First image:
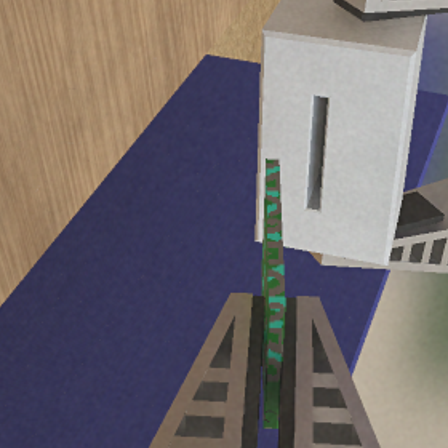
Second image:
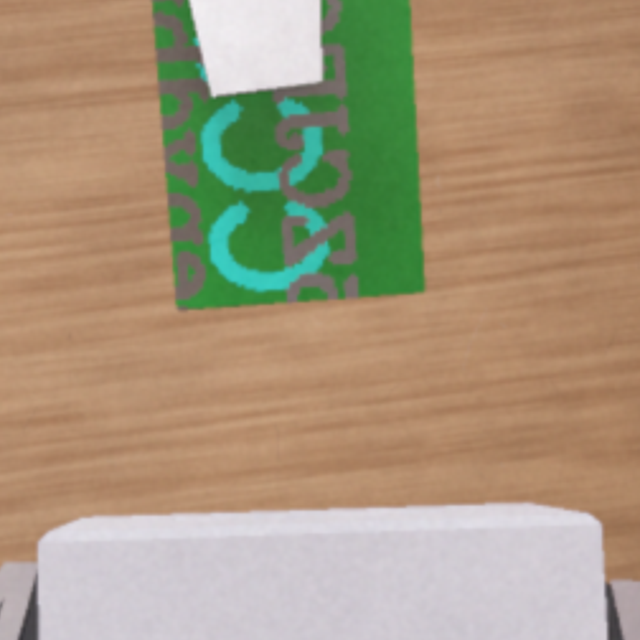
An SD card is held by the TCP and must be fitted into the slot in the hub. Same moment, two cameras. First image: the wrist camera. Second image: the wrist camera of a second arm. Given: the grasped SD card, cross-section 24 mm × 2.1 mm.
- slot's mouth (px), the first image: (316, 156)
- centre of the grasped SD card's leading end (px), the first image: (269, 217)
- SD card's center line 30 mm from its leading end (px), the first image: (273, 360)
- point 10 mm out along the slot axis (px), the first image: (304, 186)
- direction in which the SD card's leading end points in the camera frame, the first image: [-0.02, -0.56, 0.83]
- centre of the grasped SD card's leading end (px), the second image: (301, 300)
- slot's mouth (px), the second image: (309, 515)
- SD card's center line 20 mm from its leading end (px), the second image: (287, 92)
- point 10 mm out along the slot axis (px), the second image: (306, 406)
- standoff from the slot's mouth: 20.3 mm
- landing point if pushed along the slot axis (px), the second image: (307, 513)
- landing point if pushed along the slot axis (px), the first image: (297, 153)

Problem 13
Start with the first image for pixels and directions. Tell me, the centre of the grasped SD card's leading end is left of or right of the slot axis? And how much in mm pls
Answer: left, 3.4 mm

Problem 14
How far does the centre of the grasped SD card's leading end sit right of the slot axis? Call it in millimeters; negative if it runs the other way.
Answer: -3.4

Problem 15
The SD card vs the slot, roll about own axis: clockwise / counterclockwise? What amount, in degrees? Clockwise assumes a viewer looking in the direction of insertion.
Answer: clockwise, 0.3°

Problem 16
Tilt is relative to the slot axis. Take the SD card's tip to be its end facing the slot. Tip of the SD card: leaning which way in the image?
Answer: Left

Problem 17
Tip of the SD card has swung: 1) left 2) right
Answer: 1
